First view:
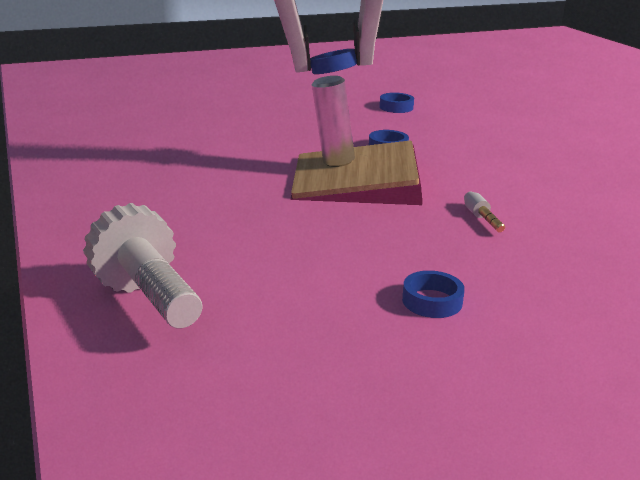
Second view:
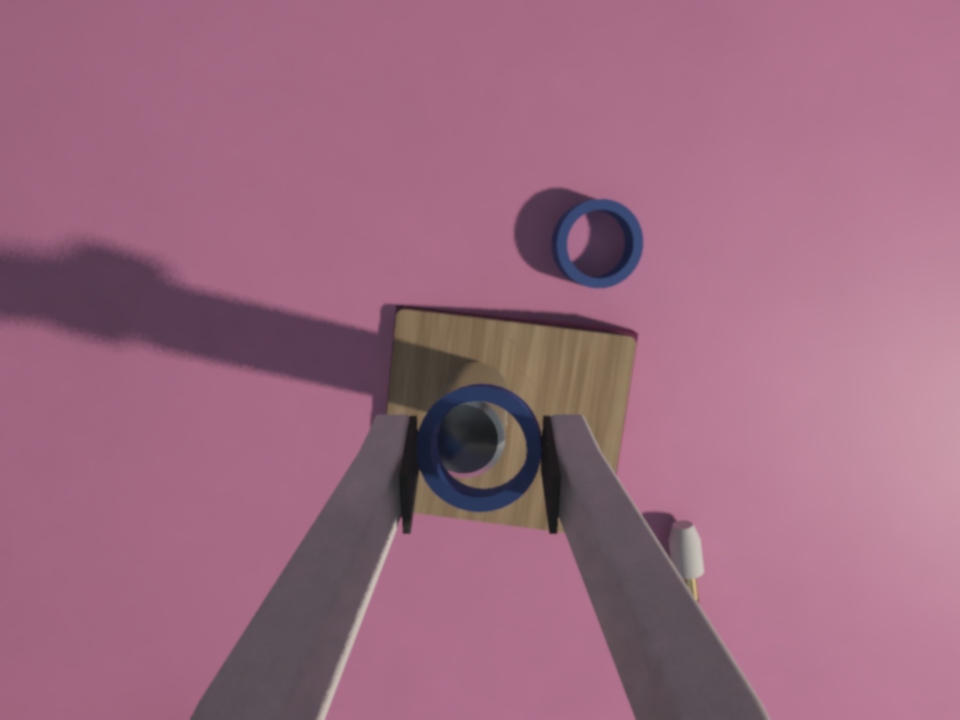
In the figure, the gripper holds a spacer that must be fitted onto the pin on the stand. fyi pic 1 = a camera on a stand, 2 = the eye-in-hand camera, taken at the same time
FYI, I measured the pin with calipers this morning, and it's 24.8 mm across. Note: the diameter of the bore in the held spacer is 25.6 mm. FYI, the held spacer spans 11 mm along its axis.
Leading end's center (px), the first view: [334, 68]
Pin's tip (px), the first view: [327, 79]
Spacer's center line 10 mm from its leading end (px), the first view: [331, 54]
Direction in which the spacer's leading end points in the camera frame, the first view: [0.22, 0.92, 0.34]
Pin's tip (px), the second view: [462, 439]
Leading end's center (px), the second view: [482, 443]
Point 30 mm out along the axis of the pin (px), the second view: [452, 472]
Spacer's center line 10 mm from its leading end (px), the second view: [478, 449]
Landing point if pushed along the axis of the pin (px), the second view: [483, 436]
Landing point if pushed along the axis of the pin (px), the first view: [335, 77]
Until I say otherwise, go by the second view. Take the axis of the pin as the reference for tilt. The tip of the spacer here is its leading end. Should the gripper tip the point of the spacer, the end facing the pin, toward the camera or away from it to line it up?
Toward the camera
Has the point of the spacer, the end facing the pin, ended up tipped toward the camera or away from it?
Away from it
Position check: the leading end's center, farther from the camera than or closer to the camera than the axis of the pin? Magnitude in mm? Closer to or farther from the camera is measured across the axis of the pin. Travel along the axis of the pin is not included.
2.4 mm closer
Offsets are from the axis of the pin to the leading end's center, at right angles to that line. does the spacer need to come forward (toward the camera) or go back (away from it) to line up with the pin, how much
back, 2.4 mm
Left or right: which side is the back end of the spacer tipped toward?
Left
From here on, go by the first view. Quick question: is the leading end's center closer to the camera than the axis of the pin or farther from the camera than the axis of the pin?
Farther
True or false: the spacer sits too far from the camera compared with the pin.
True
